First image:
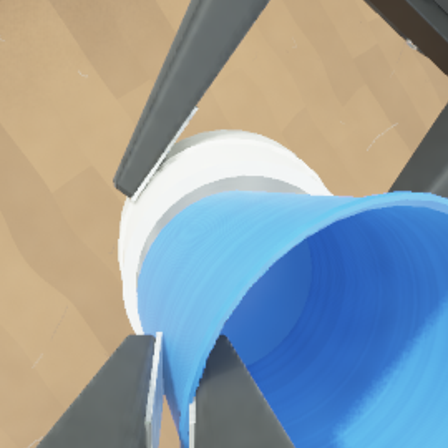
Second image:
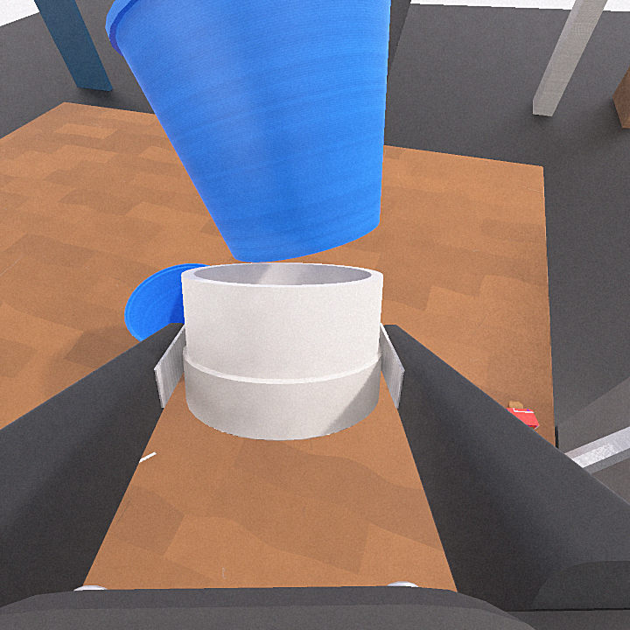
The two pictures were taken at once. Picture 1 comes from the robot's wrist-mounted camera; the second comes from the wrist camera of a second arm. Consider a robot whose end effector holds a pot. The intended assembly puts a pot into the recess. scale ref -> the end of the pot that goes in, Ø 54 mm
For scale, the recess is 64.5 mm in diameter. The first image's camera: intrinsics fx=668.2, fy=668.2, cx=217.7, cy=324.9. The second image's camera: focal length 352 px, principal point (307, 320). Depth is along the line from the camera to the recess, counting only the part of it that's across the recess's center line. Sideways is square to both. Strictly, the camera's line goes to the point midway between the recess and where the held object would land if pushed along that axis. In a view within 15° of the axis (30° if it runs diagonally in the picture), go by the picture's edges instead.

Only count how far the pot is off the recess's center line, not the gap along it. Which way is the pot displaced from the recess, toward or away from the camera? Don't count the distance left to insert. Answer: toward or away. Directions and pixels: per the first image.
toward
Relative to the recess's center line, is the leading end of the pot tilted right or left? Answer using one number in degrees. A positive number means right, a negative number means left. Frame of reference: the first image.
-17
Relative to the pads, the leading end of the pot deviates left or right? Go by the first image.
left
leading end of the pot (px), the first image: (229, 287)
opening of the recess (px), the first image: (244, 283)
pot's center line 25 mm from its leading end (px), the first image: (273, 320)
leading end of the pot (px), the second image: (304, 235)
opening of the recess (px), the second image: (284, 271)
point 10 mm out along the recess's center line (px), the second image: (284, 244)
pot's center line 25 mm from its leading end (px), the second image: (288, 162)
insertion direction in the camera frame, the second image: [-0.01, 0.97, 0.25]
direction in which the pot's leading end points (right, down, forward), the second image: [0.22, 0.87, 0.43]
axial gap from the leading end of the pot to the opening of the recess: 13.3 mm
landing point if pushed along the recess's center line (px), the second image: (304, 271)
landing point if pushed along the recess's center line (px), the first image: (223, 270)
